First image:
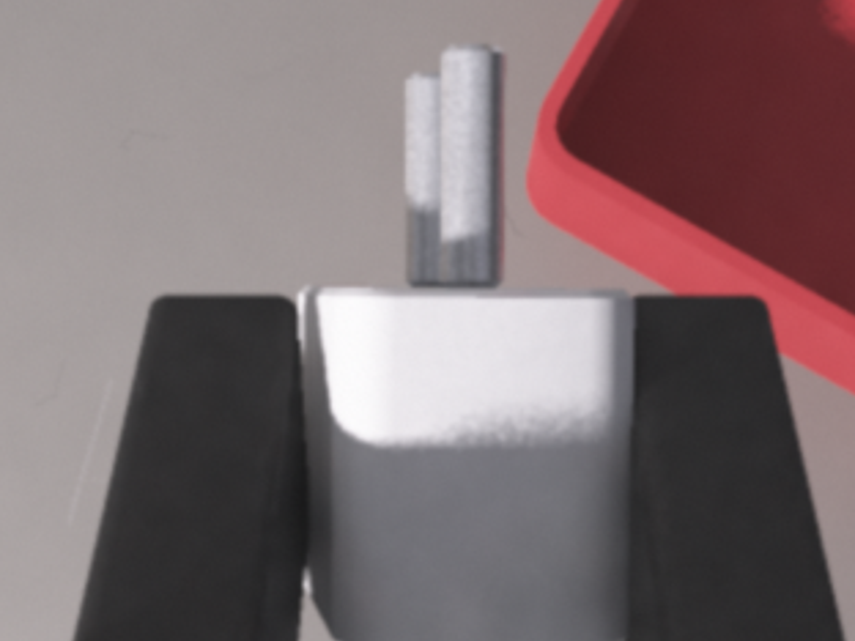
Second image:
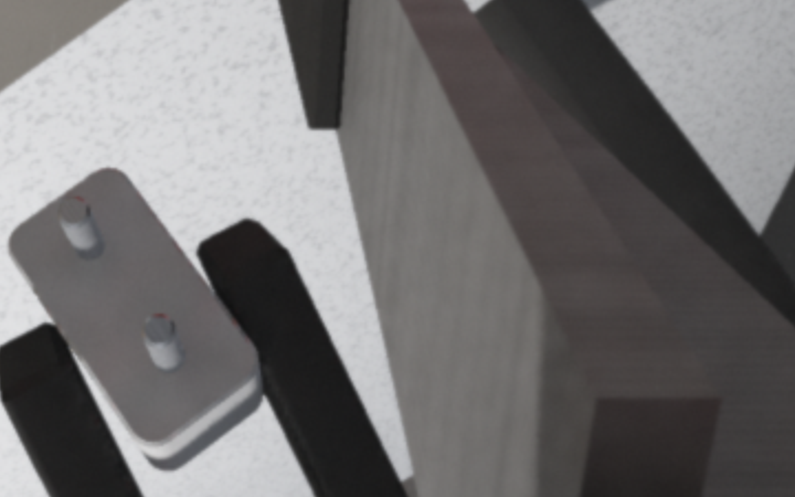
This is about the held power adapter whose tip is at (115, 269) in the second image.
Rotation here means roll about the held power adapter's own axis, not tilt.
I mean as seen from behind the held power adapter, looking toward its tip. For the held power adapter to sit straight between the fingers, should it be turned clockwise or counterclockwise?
counterclockwise
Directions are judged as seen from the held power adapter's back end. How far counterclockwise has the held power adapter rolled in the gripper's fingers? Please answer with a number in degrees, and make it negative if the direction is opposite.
-9
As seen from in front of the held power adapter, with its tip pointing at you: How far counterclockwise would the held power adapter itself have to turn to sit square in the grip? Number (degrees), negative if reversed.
-9
